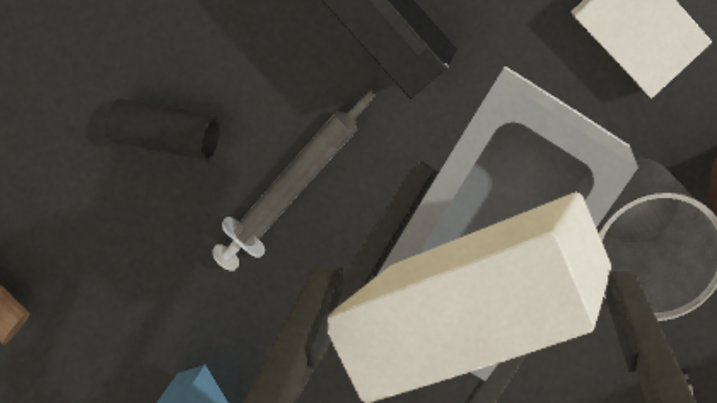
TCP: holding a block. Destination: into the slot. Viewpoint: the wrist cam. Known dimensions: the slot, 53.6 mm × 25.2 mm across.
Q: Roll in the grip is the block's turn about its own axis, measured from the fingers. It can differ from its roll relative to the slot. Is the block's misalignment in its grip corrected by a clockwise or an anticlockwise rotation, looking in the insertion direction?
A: Clockwise

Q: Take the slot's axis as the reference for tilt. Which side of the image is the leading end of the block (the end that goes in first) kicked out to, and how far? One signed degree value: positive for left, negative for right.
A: -9°

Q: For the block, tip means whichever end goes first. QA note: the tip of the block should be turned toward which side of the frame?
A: Left

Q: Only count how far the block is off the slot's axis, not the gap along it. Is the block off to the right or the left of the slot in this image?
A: The right

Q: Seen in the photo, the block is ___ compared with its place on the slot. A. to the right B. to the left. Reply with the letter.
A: A

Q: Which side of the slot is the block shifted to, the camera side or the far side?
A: The far side, 1.1 mm.

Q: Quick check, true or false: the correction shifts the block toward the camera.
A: True

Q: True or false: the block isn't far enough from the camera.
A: False

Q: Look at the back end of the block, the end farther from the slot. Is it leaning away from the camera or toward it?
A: Toward it

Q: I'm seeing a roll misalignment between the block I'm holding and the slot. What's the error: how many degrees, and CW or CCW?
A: 33° CW
